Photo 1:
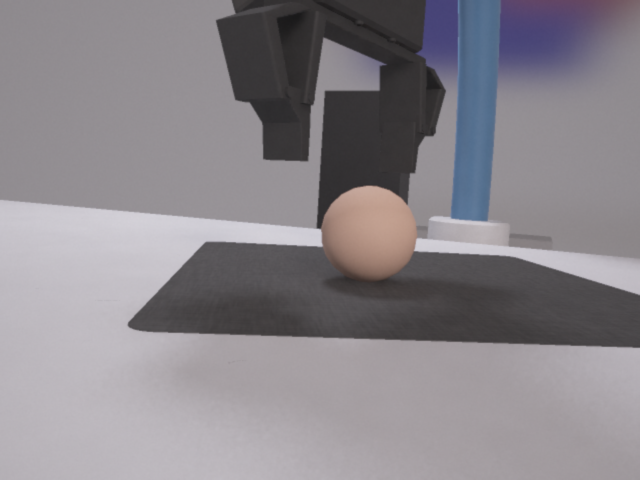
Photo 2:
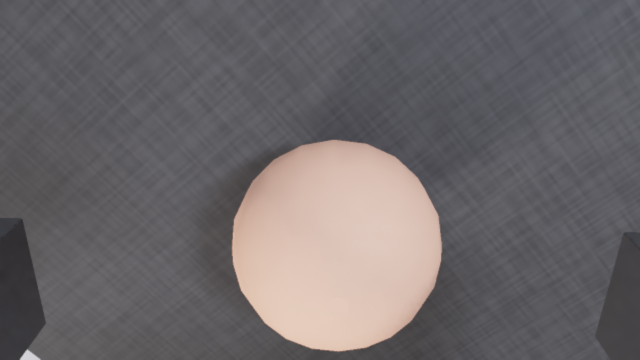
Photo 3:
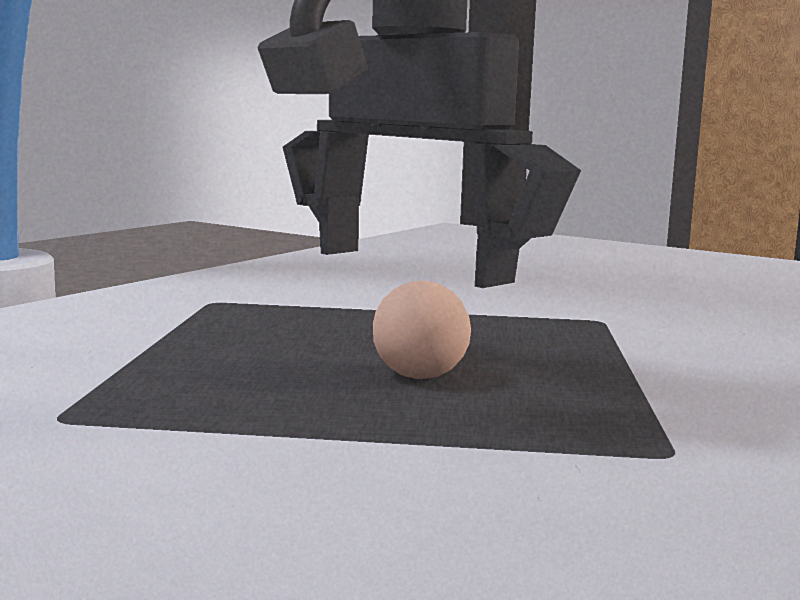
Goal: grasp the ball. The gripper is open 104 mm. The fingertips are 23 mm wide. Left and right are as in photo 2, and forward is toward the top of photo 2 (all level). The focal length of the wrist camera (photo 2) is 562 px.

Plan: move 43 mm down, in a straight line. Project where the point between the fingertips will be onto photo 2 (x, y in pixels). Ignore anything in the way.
(323, 181)

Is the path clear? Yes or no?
Yes

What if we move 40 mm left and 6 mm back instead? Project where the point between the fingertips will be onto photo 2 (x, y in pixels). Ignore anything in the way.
(105, 306)

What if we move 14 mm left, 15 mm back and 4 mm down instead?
(249, 331)

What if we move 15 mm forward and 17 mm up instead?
(319, 259)

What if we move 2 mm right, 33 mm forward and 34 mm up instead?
(336, 201)

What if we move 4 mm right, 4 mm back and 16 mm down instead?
(340, 251)

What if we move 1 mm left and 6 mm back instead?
(317, 307)
